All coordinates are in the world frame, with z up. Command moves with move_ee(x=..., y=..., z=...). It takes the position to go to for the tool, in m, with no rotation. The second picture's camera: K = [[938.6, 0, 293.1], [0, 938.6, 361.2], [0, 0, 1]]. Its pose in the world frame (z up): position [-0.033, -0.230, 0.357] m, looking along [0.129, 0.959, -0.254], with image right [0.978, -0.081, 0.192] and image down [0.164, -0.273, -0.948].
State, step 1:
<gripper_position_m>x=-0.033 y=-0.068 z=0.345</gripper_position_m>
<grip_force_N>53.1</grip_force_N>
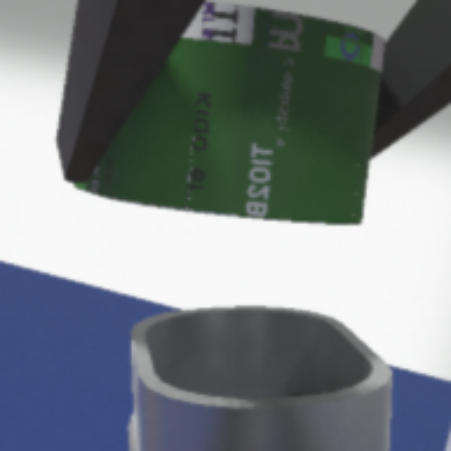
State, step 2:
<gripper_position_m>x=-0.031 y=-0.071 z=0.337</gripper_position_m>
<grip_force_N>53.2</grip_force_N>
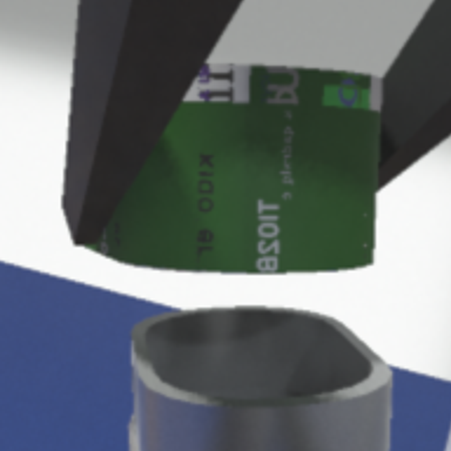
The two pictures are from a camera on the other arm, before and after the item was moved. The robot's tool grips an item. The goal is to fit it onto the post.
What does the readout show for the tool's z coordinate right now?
0.337 m

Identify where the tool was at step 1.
x=-0.033 y=-0.068 z=0.345

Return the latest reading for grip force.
53.2 N
